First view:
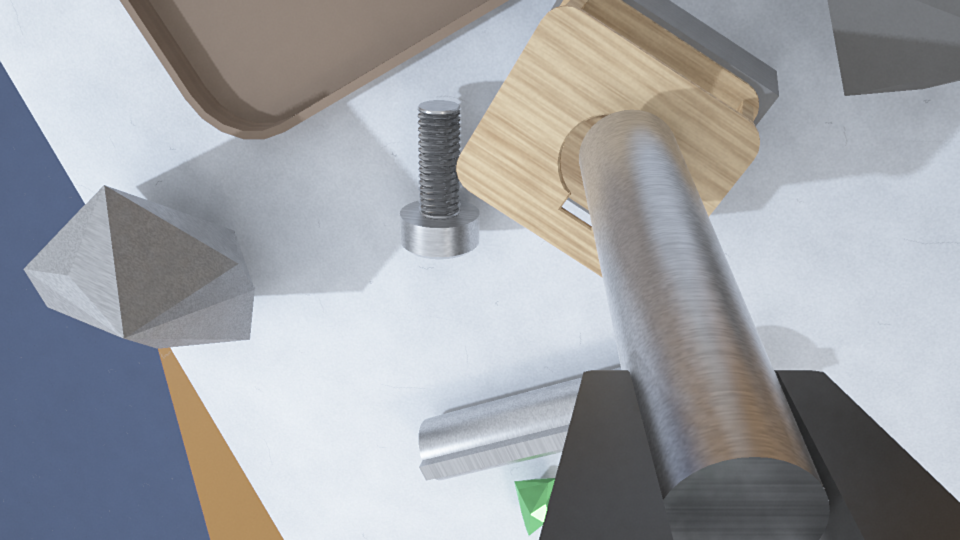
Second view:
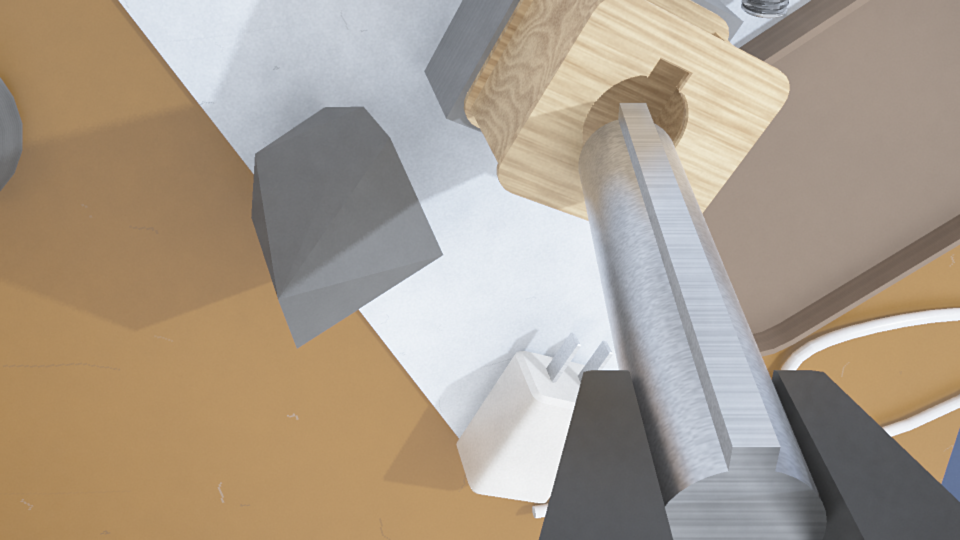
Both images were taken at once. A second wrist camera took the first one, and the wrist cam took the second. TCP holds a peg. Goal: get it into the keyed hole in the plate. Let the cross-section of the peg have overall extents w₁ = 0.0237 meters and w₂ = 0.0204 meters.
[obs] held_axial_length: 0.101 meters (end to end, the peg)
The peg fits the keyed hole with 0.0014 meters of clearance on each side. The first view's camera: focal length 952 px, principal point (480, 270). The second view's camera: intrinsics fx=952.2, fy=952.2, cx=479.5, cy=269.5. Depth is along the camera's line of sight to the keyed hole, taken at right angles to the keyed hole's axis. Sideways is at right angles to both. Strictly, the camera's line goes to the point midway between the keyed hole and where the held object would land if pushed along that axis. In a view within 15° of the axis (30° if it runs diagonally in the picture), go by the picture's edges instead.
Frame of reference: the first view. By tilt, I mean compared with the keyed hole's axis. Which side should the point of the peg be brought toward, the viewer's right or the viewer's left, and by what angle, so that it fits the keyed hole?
The viewer's right, 16°
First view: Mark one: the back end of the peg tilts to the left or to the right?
right
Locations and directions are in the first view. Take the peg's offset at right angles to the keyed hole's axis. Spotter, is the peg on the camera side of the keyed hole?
Yes
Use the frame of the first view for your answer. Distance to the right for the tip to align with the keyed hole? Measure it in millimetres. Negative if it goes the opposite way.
-2.2
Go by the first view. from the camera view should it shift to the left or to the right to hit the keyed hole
to the left
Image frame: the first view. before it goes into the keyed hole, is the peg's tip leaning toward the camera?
yes
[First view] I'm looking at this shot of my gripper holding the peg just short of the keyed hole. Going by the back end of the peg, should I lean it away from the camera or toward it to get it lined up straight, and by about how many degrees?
Toward the camera, 2°
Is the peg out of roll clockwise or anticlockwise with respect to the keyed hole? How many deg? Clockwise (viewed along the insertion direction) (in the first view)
Anticlockwise, 29 degrees
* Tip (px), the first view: (627, 155)
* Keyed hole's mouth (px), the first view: (612, 166)
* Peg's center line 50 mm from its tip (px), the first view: (668, 285)
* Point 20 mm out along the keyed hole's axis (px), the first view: (599, 199)
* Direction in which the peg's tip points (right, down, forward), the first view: [0.00, -0.53, 0.85]
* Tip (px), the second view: (627, 163)
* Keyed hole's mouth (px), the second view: (635, 126)
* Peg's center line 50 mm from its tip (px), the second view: (667, 295)
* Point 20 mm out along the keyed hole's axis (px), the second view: (673, 176)
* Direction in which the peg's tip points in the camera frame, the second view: [0.00, -0.53, 0.85]
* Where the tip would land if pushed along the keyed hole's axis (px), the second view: (616, 148)
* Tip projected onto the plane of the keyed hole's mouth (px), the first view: (631, 146)
